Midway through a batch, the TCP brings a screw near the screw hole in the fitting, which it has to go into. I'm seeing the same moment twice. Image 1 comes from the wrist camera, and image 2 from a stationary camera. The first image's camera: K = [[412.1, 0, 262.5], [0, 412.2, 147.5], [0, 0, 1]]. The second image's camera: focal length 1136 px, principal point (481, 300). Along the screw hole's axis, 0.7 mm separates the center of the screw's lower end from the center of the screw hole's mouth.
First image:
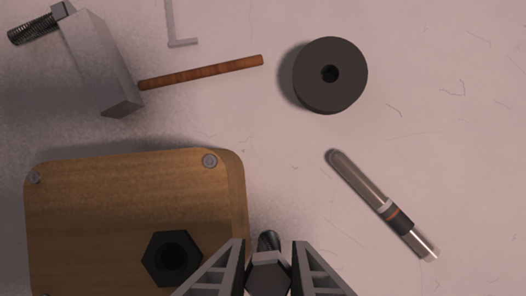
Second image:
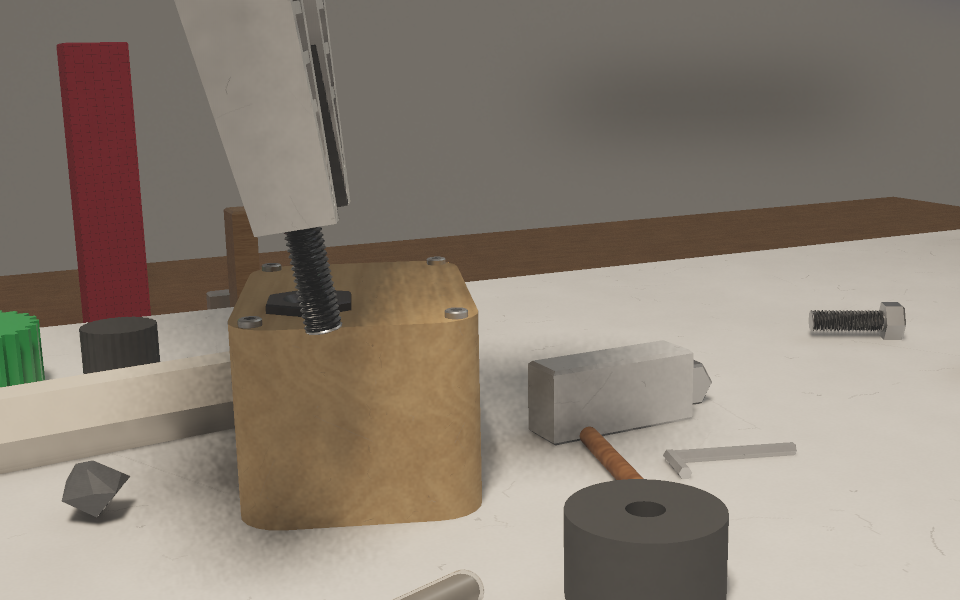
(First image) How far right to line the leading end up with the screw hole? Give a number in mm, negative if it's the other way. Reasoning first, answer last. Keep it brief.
Leading end at (269, 240), screw hole at (171, 259)
Gap along the axis ≈ 0.7 mm
Pushed straight in, it lands at (269, 239)
Its miss has a component of 98.2 px right
Scale that way ≈ 2.82 px/mm
Offset = 98.2 / 2.82 = 34.8 mm
So: -34.8
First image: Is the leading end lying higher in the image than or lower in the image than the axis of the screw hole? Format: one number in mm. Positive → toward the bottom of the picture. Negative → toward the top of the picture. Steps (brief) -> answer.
Leading end at (269, 240), screw hole at (171, 259)
Gap along the axis ≈ 0.7 mm
Pushed straight in, it lands at (269, 239)
Its miss has a component of 21.9 px toward the top of the picture
Scale that way ≈ 2.86 px/mm
Offset = 21.9 / 2.86 = 7.7 mm
So: -7.7
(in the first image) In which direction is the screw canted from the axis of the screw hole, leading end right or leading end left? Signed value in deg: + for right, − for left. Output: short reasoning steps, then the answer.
Leading end at (269, 240)
30 mm back along its center line: (268, 279)
If it were straight, that would be at (261, 263)
The difference has a component of 6.6 px right
At about 3.65 px/mm, that's 6.6 / 3.65 = 1.8 mm
Its back end leans asin(1.8 / 30) = 3° that way, so its leading end points left
So: -3
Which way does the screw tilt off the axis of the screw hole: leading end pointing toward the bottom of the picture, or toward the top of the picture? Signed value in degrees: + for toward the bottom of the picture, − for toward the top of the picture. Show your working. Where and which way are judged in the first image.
Leading end at (269, 240)
30 mm back along its center line: (268, 279)
If it were straight, that would be at (261, 263)
The difference has a component of 16.3 px toward the bottom of the picture
At about 3.67 px/mm, that's 16.3 / 3.67 = 4.4 mm
Its back end leans asin(4.4 / 30) = 8° that way, so its leading end points toward the top of the picture
So: -8
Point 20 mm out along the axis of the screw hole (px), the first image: (150, 276)
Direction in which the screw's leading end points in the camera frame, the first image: [0.03, -0.14, 0.99]
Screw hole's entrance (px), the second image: (309, 297)
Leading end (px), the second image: (324, 329)
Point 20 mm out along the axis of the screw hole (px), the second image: (304, 213)
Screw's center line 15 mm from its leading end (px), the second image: (308, 259)
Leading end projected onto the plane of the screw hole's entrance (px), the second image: (324, 332)
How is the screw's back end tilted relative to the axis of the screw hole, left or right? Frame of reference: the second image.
Left
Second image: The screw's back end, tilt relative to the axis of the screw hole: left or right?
Left
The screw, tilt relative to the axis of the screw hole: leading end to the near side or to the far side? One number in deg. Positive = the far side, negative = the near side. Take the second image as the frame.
2
